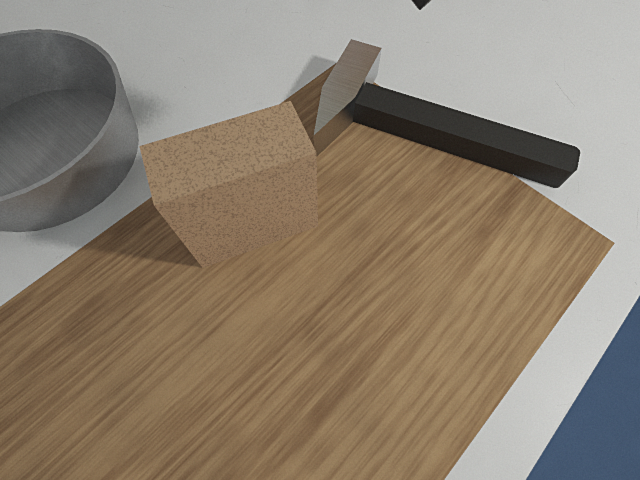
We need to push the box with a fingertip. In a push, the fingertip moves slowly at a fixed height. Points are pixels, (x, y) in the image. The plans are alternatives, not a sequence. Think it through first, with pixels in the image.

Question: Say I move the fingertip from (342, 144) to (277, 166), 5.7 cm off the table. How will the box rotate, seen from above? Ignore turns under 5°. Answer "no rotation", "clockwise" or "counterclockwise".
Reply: Center of mass: (242, 192)
Looking along the push, its line passes 0.1 cm left of the center of mass.
That leaves almost no lever to turn it.
Answer: no rotation

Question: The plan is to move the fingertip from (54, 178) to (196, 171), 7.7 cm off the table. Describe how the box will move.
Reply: Center of mass: (242, 192)
Looking along the push, its line passes 0.9 cm right of the center of mass.
Pushing on the right turns it counterclockwise.
Answer: It slides, and turns counterclockwise by about 10° (seen from above).
